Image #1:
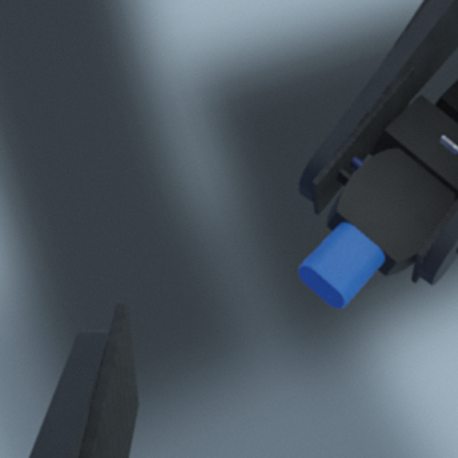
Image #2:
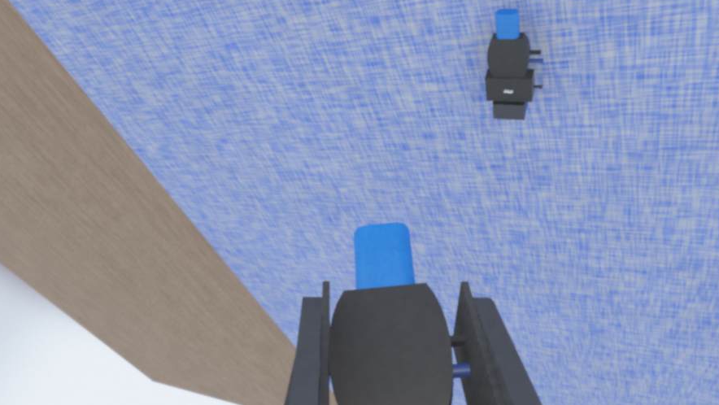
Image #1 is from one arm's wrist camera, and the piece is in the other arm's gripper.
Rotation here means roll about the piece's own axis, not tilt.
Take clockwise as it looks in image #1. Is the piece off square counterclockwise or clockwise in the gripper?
Clockwise
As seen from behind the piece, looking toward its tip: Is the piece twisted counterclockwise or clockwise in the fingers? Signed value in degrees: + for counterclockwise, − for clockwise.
10
